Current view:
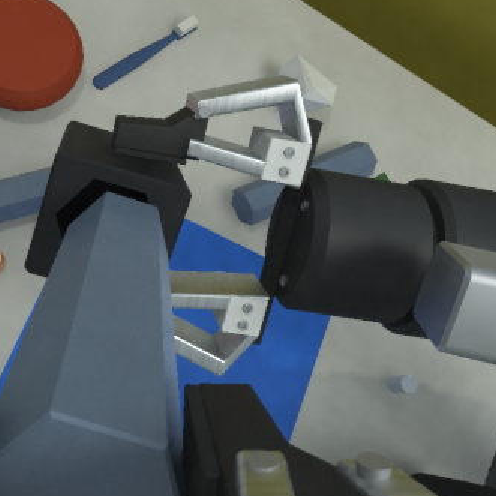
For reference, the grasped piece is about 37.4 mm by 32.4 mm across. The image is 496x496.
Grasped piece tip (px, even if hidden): [118, 240]
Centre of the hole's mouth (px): [107, 228]
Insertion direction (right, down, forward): [-0.02, -0.30, 0.95]
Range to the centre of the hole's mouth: 24.5 cm
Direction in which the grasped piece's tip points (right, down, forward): [0.04, -0.29, 0.96]
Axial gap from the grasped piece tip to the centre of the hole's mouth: 4.0 mm
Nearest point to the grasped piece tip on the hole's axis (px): [107, 232]
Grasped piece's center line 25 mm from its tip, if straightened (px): [120, 263]
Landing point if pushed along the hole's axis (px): [118, 236]

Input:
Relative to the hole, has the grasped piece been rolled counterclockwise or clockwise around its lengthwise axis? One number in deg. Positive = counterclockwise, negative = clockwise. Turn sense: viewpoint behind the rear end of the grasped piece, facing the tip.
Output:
0

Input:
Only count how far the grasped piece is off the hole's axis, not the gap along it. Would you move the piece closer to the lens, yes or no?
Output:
Yes

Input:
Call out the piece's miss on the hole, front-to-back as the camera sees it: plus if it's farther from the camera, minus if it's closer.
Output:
+3.1 mm
